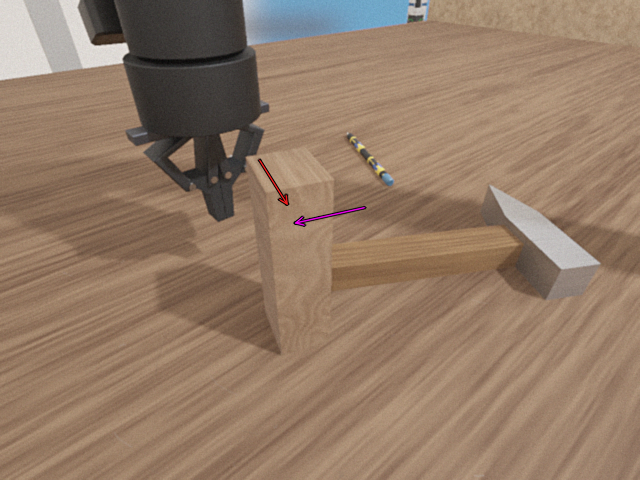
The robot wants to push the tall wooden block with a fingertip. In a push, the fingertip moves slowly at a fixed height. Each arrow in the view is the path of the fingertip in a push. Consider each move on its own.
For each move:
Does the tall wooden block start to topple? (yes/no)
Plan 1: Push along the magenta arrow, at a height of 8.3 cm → yes
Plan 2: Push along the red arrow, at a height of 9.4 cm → yes
